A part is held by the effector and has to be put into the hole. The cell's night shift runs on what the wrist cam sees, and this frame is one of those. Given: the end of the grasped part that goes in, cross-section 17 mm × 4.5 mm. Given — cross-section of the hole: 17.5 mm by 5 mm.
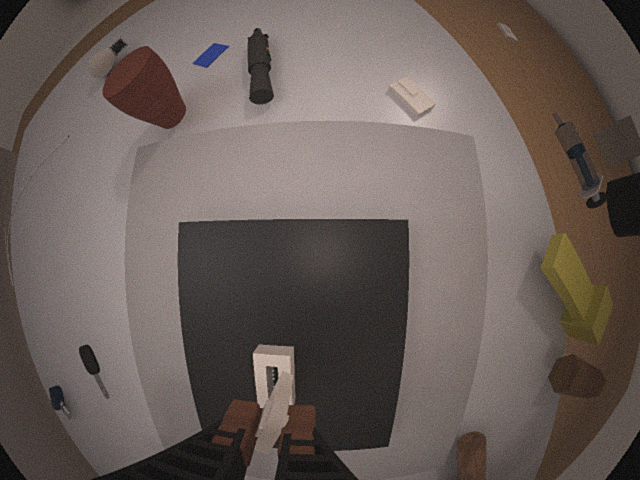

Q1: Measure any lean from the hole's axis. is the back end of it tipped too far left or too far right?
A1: right
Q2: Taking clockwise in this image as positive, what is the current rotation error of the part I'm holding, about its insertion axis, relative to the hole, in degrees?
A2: +23°
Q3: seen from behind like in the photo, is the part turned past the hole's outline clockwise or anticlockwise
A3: clockwise
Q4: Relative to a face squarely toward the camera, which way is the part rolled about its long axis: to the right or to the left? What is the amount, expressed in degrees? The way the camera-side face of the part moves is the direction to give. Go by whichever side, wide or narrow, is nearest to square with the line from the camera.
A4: 9 degrees right
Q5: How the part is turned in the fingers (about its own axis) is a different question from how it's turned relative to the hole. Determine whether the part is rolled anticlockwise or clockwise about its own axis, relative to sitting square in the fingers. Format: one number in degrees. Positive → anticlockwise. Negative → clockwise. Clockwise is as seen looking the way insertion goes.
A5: -23
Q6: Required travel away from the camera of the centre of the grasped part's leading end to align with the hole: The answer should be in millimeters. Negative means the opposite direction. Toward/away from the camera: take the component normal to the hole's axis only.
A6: 4
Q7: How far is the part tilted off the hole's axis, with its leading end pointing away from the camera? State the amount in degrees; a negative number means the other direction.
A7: -2
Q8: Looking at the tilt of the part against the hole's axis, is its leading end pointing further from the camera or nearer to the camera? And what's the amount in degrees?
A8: 2 degrees nearer
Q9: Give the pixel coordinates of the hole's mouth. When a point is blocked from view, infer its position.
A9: [273, 384]
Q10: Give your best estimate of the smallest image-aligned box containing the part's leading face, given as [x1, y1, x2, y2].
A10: [267, 370, 294, 406]
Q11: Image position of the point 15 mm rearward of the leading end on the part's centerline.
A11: [274, 414]
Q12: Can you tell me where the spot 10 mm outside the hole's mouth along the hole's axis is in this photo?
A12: [267, 397]
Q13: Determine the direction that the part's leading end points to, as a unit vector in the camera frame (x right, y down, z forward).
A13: [0.00, 0.00, 1.00]
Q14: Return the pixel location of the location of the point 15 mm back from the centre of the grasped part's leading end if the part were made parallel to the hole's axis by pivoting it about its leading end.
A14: [272, 413]
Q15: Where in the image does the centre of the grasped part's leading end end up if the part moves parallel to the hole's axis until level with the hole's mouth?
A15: [283, 379]
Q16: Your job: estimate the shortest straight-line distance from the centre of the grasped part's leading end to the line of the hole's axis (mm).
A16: 5
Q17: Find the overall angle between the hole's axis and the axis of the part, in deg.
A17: 4
